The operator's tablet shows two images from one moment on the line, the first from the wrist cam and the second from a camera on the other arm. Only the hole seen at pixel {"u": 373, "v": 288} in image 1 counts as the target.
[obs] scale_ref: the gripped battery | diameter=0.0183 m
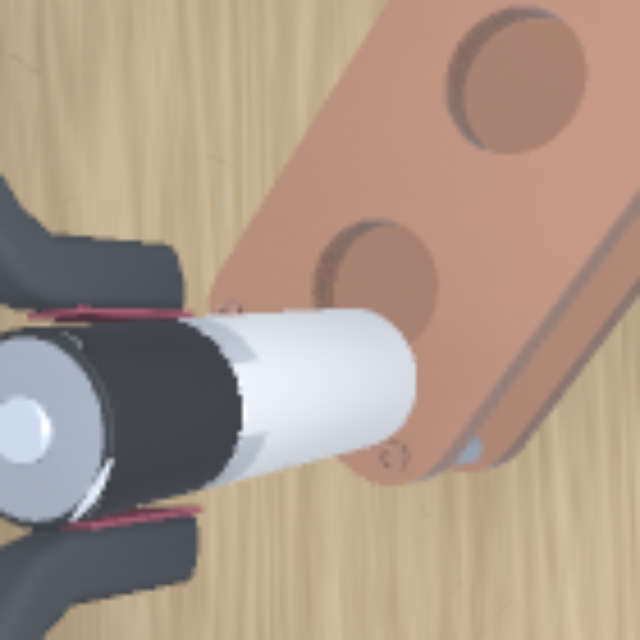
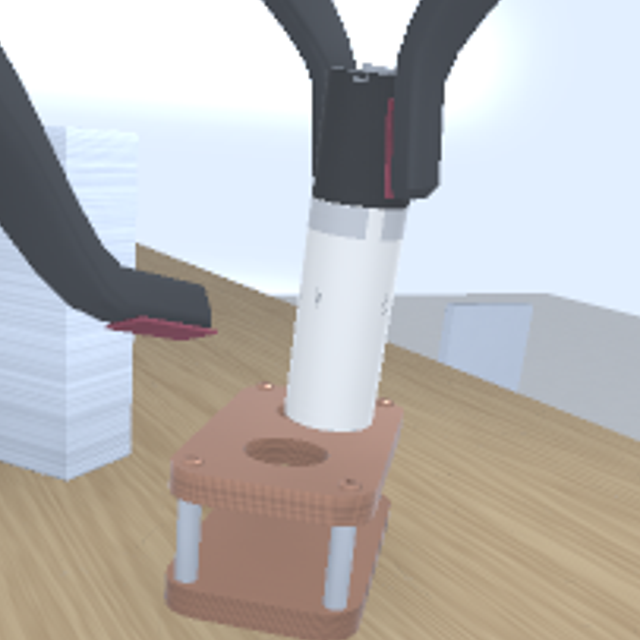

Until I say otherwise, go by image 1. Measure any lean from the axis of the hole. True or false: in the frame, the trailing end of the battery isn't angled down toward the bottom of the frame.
False

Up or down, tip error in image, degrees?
Up 4°

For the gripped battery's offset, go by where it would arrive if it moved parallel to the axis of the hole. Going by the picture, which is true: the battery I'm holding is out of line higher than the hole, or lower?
lower

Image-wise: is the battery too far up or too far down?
Too far down

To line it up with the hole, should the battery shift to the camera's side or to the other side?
the other side

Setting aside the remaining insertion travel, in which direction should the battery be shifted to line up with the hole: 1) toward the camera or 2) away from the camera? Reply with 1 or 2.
2

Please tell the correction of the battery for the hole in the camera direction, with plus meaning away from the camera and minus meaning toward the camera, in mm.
+3.4 mm
